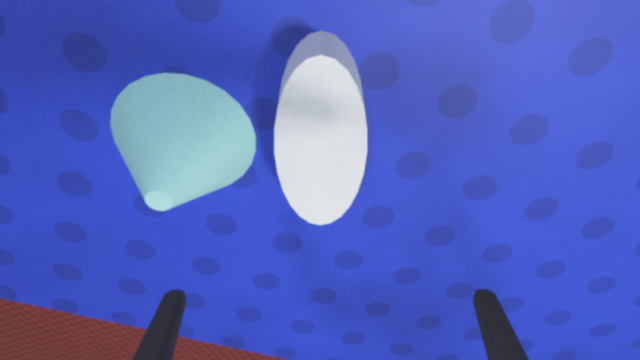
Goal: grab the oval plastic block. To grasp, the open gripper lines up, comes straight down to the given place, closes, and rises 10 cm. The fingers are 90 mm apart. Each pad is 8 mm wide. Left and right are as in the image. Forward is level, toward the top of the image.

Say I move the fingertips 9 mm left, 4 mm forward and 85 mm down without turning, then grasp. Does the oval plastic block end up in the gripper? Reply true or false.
false
